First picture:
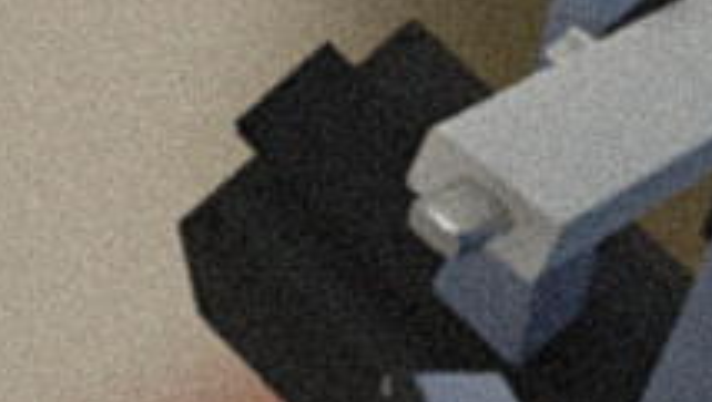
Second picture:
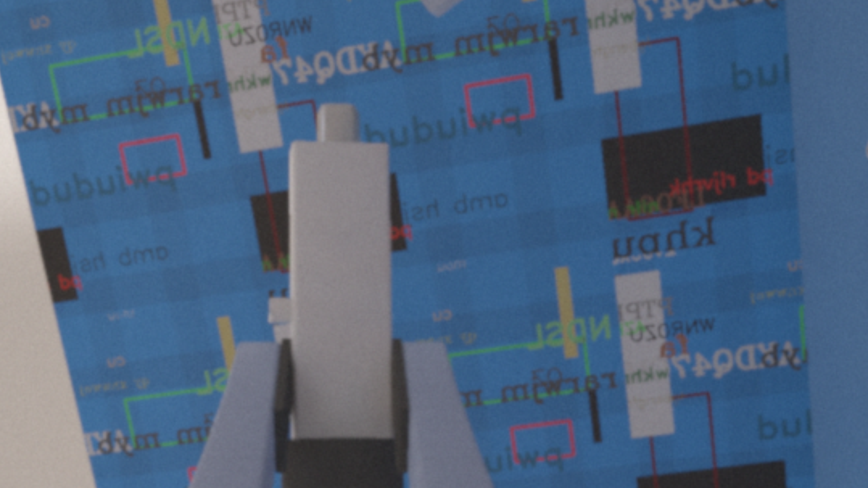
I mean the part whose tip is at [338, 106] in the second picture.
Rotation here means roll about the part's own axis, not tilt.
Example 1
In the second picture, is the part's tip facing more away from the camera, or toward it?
away
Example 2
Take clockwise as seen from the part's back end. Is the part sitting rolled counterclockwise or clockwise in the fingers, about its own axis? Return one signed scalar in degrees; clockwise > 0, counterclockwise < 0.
7
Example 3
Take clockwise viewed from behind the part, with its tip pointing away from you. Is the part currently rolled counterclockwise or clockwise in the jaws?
clockwise
